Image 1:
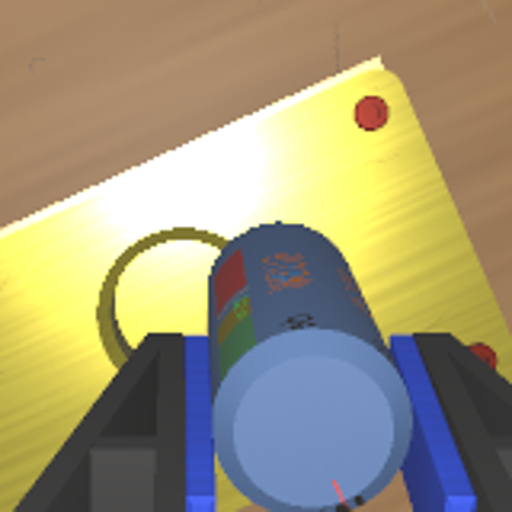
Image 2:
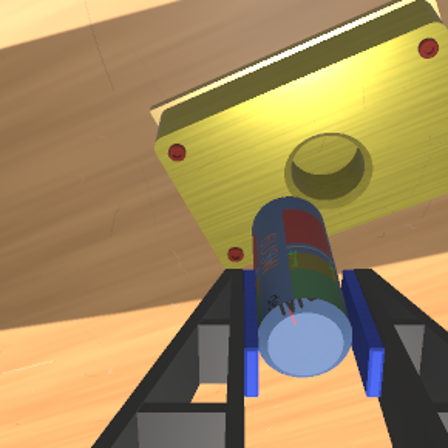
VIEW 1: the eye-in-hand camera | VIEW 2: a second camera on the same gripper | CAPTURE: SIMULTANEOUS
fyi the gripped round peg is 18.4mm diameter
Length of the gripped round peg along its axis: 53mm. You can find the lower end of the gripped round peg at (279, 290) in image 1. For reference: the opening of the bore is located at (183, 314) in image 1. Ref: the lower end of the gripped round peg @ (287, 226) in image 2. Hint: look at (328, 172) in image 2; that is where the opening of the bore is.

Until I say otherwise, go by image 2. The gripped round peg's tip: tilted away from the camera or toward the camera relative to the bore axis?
away
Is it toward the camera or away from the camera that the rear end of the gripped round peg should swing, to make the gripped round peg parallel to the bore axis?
away
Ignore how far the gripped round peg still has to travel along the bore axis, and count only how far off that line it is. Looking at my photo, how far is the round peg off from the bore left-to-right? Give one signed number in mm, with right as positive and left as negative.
-13 mm
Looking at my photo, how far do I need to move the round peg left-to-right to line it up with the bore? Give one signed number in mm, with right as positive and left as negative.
+13 mm
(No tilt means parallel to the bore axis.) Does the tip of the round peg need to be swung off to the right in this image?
Yes.
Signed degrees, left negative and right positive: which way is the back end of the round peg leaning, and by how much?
+2°
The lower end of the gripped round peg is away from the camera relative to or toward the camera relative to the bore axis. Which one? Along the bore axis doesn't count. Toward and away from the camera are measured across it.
away
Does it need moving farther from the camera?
No.
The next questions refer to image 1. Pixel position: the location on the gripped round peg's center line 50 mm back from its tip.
(310, 422)
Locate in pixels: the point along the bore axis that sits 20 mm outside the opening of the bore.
(184, 330)
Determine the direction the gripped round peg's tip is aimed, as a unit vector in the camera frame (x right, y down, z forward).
[0.01, -0.26, 0.96]
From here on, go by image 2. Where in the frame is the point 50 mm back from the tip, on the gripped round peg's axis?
(304, 336)
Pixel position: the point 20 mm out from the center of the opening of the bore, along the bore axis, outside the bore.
(336, 212)
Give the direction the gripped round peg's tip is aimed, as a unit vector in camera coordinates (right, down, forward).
[-0.01, -0.47, 0.88]
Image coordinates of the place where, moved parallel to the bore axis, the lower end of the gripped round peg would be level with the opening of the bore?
(284, 188)
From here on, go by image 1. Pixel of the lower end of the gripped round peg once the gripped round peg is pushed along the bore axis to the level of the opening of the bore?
(269, 278)
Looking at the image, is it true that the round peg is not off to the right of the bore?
No
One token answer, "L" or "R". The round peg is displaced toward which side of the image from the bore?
R
